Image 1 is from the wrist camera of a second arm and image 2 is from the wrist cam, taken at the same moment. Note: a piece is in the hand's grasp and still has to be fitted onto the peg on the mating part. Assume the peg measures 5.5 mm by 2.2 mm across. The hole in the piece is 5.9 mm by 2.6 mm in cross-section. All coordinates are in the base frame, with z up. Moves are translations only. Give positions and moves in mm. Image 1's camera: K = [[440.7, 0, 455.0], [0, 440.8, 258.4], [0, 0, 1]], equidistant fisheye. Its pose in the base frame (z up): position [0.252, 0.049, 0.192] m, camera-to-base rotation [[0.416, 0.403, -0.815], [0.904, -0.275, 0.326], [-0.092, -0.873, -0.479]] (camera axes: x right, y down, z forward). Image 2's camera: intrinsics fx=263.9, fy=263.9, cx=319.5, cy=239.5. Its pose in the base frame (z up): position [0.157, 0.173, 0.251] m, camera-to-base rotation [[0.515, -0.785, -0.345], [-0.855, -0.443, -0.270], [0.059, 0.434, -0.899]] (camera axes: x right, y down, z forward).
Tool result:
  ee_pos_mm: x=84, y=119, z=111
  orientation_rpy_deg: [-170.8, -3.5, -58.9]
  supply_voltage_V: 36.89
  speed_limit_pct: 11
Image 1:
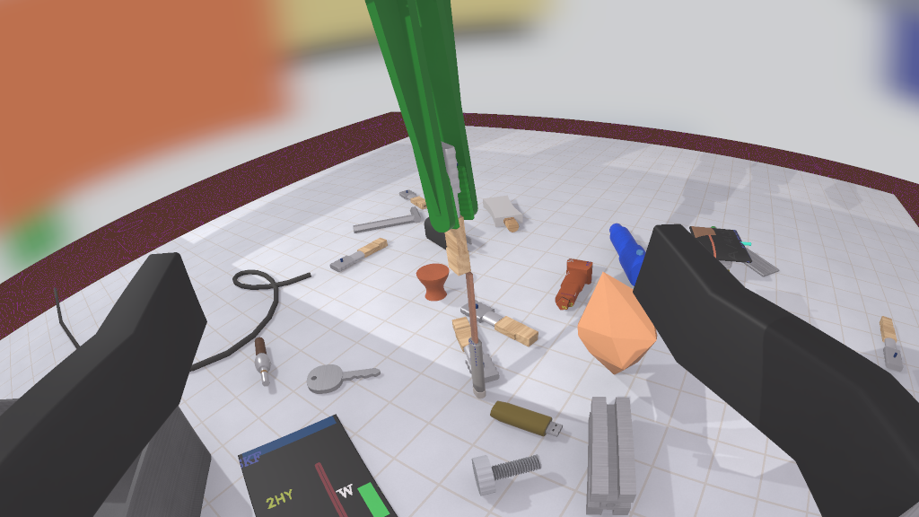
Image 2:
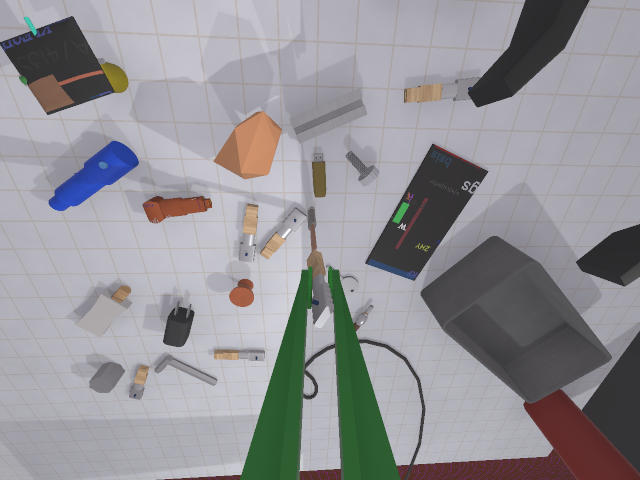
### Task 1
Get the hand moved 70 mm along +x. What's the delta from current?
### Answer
x=70, y=0, z=0
